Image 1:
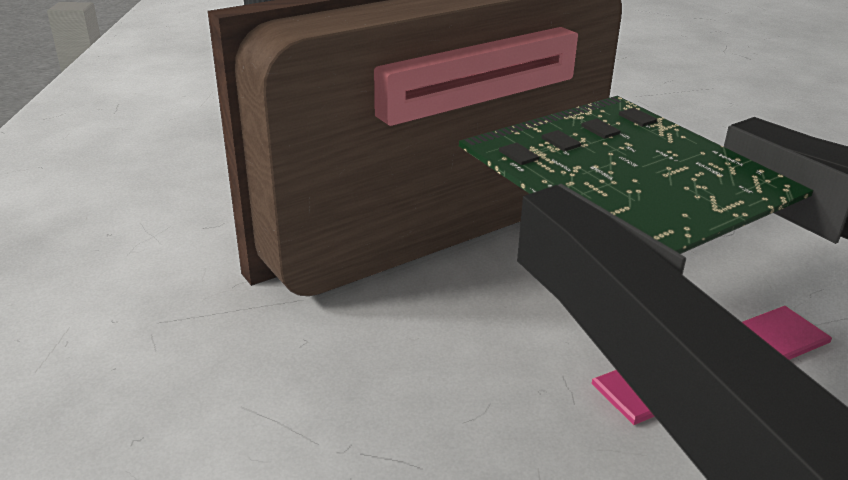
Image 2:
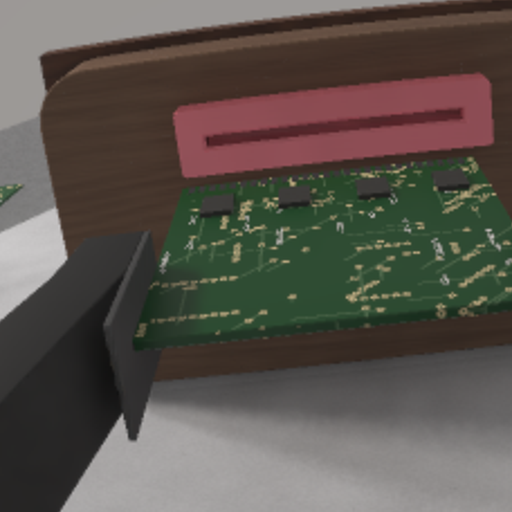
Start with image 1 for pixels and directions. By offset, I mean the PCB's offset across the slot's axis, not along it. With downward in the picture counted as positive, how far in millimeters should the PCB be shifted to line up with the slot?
-3.6 mm
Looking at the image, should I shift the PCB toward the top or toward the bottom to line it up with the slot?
Shift it toward the top of the image.
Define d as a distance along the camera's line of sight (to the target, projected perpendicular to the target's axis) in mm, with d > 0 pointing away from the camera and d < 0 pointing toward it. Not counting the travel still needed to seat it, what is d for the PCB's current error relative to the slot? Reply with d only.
-0.9
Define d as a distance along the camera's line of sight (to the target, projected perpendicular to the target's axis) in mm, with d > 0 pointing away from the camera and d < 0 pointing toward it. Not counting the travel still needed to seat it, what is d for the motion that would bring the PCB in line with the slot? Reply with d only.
0.9
